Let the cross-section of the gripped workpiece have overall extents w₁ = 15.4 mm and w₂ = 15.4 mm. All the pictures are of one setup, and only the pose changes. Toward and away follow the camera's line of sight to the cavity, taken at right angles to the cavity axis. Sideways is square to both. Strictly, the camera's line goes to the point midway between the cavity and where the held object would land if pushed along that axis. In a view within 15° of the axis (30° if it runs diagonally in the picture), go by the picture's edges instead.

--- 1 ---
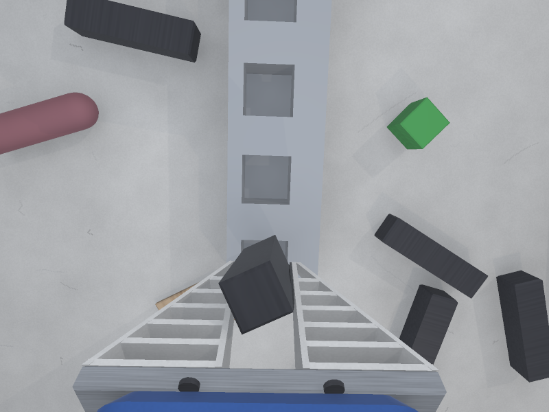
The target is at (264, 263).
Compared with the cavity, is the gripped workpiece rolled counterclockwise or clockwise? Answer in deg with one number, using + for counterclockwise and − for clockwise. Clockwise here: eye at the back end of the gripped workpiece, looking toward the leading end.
26

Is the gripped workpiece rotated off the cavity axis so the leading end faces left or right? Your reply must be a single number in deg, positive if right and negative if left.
3

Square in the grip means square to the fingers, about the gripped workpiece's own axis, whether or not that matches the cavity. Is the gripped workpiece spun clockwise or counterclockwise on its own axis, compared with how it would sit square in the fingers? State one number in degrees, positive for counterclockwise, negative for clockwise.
26
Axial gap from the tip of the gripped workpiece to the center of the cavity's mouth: 7 mm

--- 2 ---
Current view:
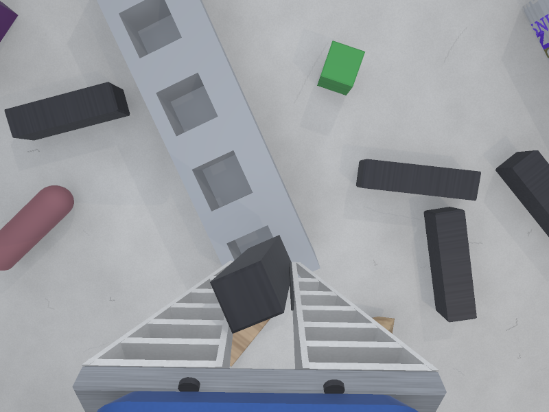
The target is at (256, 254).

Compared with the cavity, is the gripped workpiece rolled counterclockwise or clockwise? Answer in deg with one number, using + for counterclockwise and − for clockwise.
0

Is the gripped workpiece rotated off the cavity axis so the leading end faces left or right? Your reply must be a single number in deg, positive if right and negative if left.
4

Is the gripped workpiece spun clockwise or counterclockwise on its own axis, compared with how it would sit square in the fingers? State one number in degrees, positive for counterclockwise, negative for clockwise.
25

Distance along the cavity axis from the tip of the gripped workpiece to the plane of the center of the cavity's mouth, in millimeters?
Can't tell exactly when looking along the axis: about 0 to 15 mm. A look from the side would settle it.

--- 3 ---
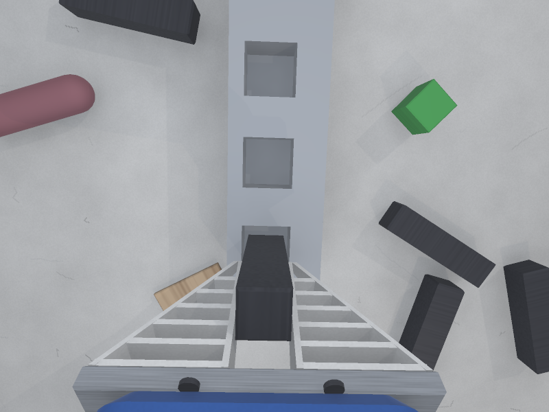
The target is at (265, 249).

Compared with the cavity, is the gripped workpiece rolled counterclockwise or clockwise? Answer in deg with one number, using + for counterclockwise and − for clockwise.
0

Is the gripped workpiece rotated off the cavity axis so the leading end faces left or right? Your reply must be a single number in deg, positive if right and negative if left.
0

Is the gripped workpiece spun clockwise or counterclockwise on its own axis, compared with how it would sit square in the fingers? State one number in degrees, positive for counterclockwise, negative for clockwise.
0
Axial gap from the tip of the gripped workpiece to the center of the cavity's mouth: 3 mm

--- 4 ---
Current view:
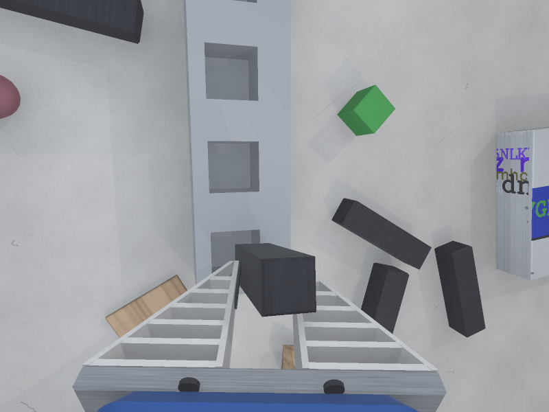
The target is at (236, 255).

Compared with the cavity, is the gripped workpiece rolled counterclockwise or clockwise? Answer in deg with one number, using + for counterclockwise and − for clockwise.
-2

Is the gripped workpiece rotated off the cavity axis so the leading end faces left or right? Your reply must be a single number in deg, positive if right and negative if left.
2

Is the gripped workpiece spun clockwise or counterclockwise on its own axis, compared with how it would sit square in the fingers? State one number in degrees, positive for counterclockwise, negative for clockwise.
3
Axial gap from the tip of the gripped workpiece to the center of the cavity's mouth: 3 mm

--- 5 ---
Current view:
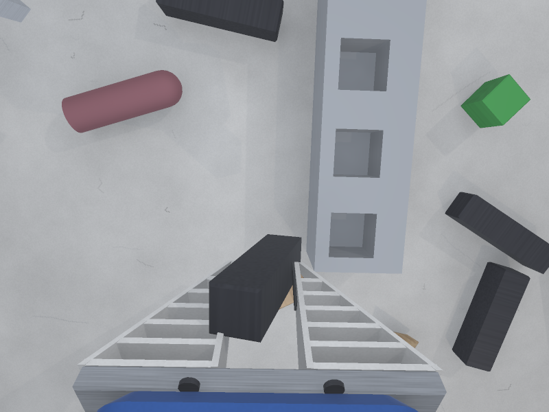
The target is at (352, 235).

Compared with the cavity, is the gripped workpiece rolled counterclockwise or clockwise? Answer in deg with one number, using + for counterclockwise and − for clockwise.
0

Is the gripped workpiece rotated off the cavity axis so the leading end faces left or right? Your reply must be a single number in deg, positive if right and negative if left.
14

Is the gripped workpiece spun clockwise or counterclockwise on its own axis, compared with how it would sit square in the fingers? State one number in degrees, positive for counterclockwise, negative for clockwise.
0
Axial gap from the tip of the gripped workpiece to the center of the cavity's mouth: 12 mm

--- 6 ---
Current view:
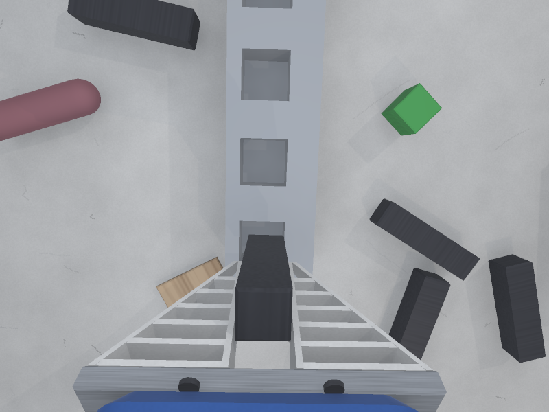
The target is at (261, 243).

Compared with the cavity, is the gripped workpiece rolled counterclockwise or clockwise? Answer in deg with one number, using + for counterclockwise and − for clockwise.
0

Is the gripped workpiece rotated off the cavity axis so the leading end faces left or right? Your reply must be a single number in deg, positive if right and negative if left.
0

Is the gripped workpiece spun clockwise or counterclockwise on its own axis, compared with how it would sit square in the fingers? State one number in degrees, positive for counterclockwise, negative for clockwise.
0
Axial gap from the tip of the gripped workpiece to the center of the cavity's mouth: 13 mm

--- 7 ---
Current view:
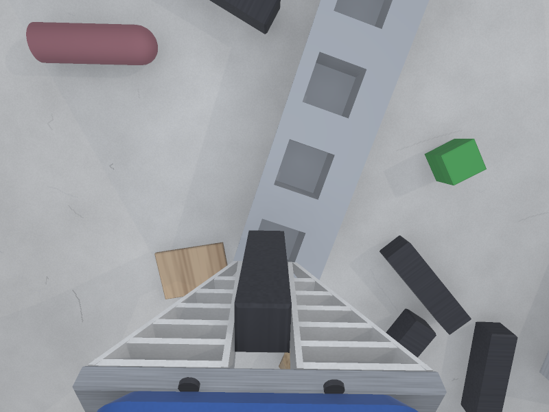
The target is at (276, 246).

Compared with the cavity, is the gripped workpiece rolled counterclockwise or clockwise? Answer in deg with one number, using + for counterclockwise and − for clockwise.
18

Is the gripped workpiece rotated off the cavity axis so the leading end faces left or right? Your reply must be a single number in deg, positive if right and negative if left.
0

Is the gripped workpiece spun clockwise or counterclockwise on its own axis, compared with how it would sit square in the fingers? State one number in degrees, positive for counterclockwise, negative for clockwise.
0
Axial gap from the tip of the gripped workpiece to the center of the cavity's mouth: 11 mm

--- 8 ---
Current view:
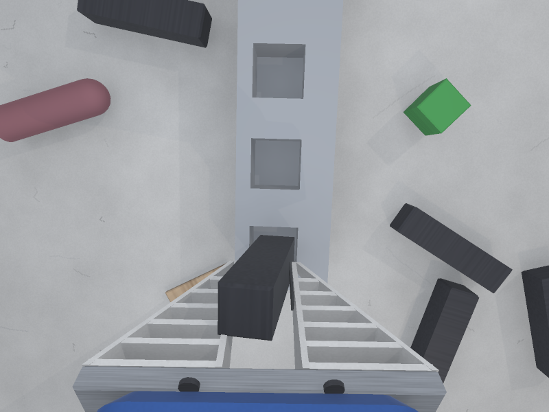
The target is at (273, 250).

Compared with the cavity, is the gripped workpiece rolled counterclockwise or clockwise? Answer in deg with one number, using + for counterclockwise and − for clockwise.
0

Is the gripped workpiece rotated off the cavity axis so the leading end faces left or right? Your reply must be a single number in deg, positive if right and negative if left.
7

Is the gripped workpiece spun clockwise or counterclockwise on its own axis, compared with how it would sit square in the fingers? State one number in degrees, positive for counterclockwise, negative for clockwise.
0
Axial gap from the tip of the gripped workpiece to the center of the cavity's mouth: 3 mm
